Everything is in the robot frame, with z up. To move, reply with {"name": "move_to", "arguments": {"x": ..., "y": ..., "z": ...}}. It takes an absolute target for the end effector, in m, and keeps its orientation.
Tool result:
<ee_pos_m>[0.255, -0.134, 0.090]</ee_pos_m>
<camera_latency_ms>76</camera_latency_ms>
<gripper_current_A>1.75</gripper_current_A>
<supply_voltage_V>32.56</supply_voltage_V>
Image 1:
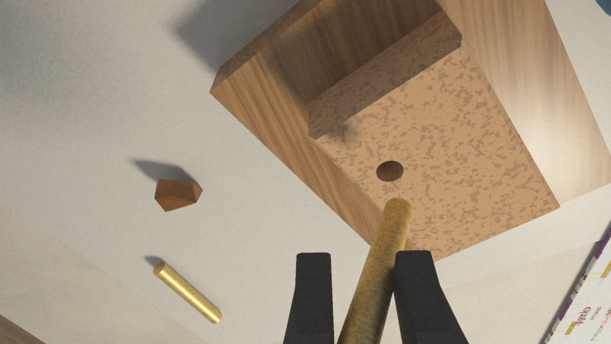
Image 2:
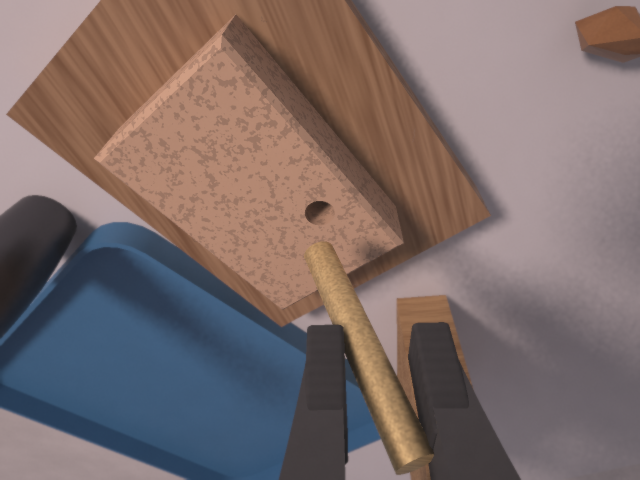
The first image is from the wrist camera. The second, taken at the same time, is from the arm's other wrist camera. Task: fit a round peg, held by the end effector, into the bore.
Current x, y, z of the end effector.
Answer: [0.255, -0.134, 0.090]
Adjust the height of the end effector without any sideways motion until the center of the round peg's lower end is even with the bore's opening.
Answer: {"name": "move_to", "arguments": {"x": 0.255, "y": -0.134, "z": 0.071}}
